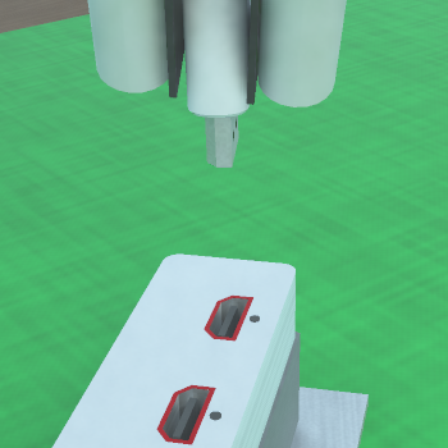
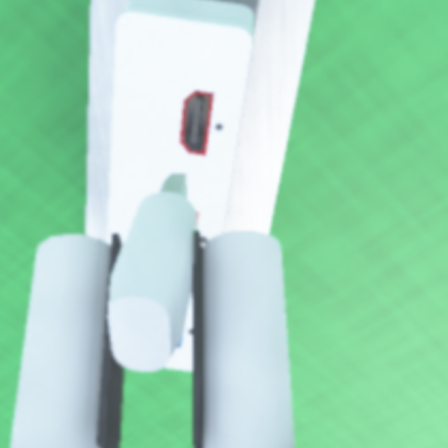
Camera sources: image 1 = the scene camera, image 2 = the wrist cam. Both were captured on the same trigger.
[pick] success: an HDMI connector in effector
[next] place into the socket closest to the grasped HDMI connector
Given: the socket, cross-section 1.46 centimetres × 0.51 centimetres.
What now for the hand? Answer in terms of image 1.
Tilt the HDMI connector's back end 2 degrees towards the camera, pivoting on its tip. Twist it 8 degrees clockwise, as seen from its back end. Then push it straight in.
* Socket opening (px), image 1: (227, 316)
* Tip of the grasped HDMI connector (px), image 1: (222, 153)
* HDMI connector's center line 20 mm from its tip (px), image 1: (218, 36)
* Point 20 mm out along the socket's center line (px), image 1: (225, 223)
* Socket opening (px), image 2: (195, 123)
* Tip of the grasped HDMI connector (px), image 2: (176, 205)
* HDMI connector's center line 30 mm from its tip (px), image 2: (146, 311)
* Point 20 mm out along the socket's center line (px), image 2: (185, 167)
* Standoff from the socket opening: 33.5 mm
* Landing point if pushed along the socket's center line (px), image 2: (195, 123)
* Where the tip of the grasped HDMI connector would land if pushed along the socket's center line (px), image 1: (227, 317)
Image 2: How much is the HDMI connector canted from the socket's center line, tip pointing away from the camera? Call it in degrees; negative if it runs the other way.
2
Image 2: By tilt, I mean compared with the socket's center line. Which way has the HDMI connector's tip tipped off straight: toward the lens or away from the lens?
Away from the lens, by 2°.
